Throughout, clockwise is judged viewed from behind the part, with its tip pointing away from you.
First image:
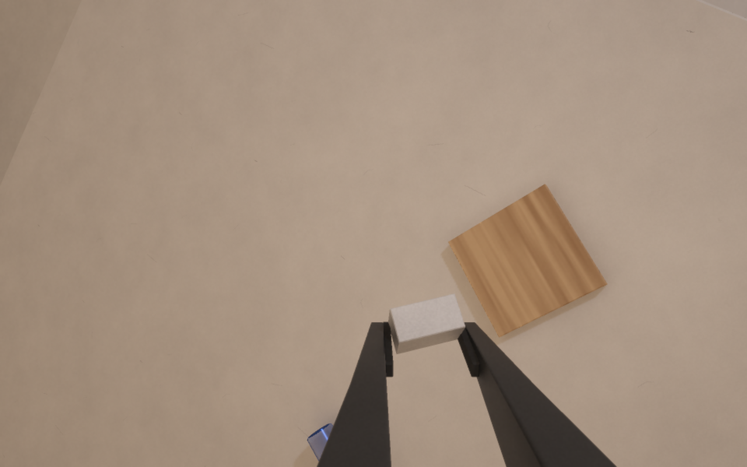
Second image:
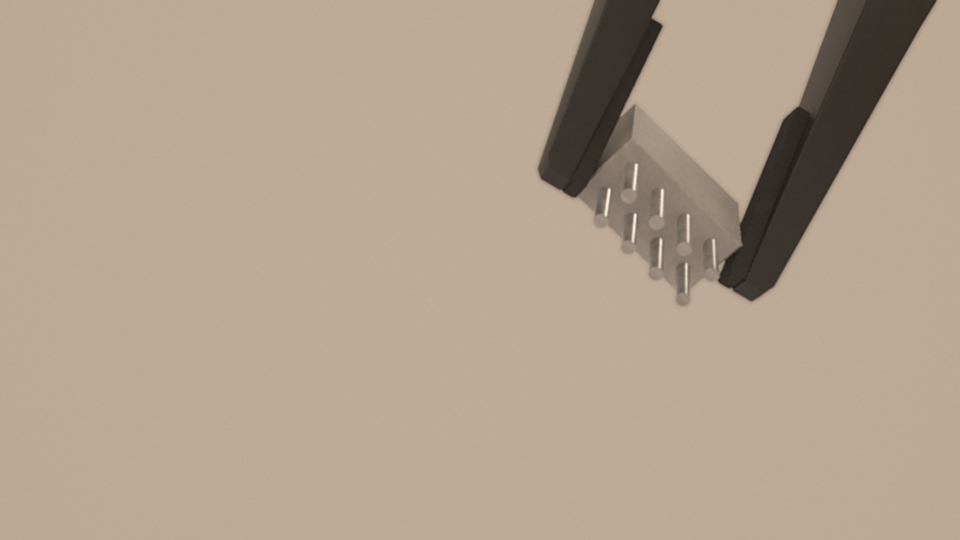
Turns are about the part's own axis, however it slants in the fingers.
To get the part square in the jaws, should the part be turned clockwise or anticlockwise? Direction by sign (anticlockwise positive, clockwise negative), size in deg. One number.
-14

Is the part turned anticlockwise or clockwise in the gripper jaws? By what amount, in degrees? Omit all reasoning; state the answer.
Anticlockwise, 14 deg
